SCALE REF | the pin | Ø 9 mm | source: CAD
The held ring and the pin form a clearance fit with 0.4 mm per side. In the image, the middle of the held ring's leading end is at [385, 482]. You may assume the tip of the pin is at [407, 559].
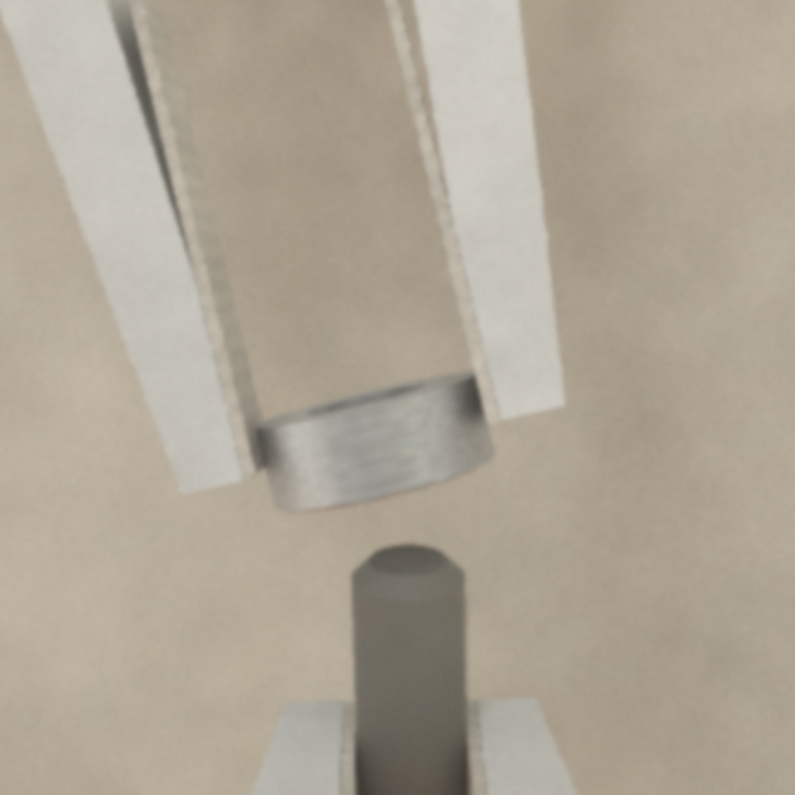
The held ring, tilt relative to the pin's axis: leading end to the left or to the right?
Right
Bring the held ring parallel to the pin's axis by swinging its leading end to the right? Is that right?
No
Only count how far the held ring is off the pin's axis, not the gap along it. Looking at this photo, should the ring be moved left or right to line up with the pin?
It should be moved right.
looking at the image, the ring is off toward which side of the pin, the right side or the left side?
the left side
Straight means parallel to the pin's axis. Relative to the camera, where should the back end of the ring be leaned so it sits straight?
Toward the camera
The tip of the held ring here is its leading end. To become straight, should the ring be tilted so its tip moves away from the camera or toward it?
It should be tilted so its tip moves away from the camera.
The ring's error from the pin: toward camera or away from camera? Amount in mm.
Away from camera, 4 mm.
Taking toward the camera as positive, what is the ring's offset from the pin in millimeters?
-4 mm
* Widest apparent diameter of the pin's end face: 78 px
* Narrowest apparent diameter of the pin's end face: 31 px
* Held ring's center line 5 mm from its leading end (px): [370, 422]
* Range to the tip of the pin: 12.0 cm
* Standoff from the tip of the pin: 5 mm
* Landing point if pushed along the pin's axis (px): [386, 540]
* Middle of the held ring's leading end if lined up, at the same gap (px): [406, 500]
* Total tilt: 18°
